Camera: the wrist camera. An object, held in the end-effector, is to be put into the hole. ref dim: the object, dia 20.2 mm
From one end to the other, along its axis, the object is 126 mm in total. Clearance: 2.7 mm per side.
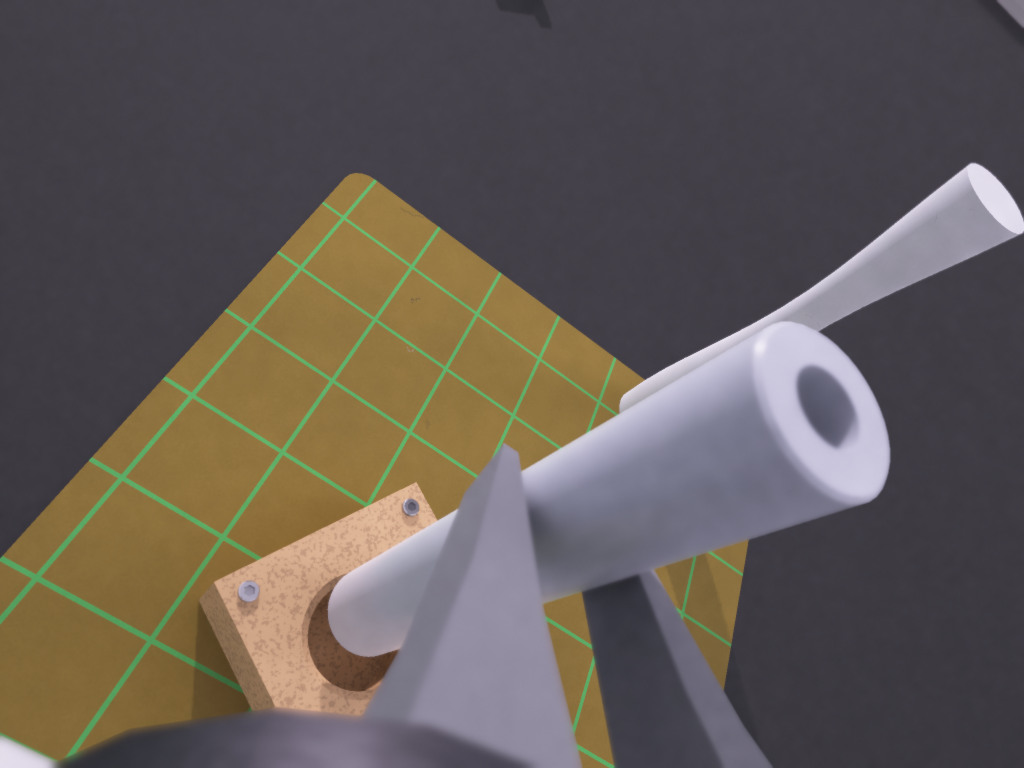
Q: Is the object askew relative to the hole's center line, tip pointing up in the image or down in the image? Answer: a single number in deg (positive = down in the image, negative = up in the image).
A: -2

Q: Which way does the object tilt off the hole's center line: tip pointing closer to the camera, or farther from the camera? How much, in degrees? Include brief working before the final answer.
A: If it were straight, the object would be seen about 22° from end-on
It's seen about 23° from end-on
Its tail end leans 23 - 22 = 1° farther from the camera, so its tip points closer to the camera
Answer: 1 degree closer

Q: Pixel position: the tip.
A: [369, 610]

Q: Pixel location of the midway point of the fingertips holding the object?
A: [547, 507]

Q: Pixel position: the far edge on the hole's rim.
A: [407, 610]

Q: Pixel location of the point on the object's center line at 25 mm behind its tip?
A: [414, 591]

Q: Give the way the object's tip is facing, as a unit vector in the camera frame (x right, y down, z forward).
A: [-0.52, 0.40, 0.75]

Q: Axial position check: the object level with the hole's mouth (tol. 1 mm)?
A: no

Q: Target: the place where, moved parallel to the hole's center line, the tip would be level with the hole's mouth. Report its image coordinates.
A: [359, 616]
